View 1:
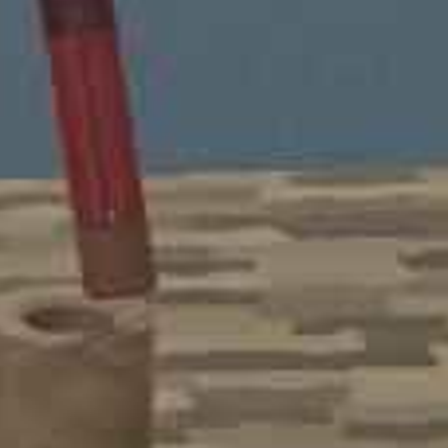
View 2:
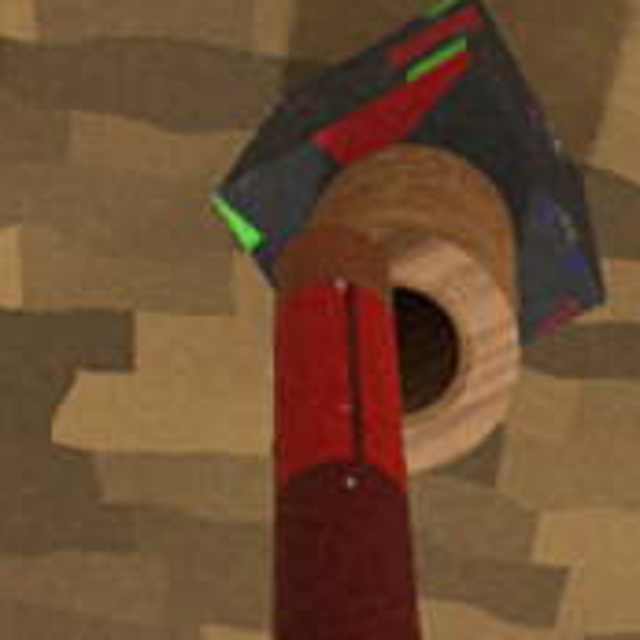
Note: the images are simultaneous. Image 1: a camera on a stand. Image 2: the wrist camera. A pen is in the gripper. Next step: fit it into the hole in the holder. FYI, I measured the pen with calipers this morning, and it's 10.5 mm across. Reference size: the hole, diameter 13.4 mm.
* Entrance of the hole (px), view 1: (69, 314)
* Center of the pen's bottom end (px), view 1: (122, 295)
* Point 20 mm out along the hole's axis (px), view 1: (69, 185)
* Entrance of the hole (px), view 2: (392, 354)
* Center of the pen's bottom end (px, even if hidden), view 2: (332, 269)
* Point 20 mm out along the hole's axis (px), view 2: (380, 417)
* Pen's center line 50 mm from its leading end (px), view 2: (345, 609)
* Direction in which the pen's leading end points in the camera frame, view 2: [-0.09, -0.61, 0.79]
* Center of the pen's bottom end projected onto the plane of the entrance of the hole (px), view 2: (337, 254)
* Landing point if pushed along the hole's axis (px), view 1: (121, 335)
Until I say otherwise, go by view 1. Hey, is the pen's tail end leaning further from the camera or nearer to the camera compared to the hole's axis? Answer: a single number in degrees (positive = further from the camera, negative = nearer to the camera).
14
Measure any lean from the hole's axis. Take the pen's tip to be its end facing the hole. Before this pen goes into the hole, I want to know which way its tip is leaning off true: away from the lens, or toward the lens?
Toward the lens
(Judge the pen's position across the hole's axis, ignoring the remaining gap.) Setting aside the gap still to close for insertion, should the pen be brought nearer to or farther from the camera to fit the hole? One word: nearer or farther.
farther
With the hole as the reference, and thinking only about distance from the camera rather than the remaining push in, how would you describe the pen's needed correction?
Further from the camera
